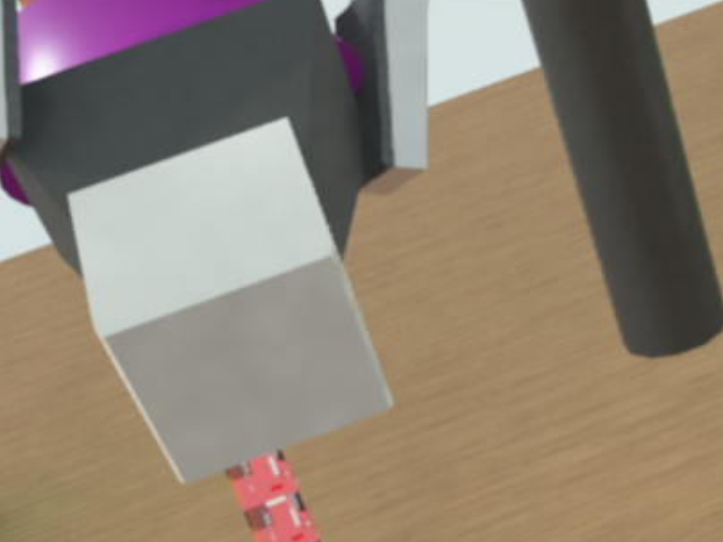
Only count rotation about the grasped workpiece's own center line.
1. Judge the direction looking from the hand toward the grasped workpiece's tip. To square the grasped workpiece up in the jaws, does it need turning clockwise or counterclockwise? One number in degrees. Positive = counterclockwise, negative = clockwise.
+31
